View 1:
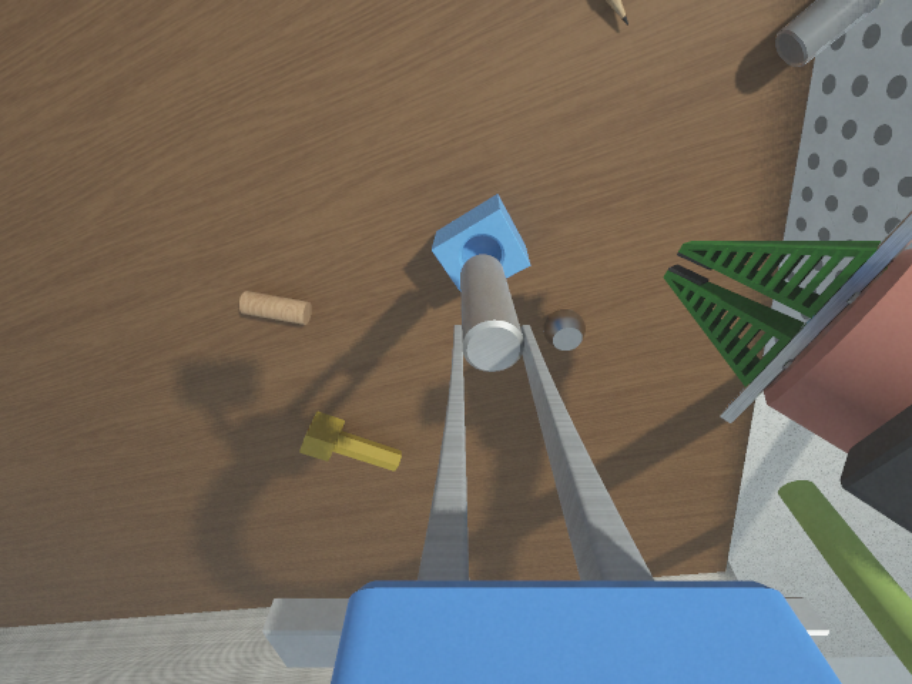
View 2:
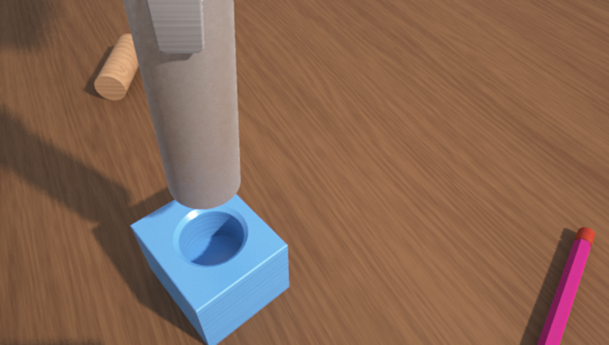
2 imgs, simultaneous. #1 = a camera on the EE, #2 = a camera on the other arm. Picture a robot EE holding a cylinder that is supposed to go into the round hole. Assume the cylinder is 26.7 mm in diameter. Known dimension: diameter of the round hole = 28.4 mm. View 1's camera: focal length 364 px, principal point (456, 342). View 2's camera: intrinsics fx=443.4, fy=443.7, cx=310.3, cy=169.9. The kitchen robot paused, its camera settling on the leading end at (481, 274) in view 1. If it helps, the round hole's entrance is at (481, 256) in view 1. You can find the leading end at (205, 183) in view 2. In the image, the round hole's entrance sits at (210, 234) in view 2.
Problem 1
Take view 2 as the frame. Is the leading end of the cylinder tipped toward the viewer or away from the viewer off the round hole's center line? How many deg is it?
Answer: 4° away
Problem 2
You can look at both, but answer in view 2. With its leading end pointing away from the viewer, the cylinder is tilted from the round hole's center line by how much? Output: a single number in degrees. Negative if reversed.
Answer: +4
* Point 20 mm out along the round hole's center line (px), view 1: (481, 268)
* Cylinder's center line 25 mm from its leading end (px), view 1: (484, 291)
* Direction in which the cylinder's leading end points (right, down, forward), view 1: [0.00, -0.54, 0.84]
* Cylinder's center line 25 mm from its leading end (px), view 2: (199, 138)
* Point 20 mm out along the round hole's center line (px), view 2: (203, 206)
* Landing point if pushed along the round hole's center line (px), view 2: (217, 233)
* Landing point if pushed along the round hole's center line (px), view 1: (481, 252)
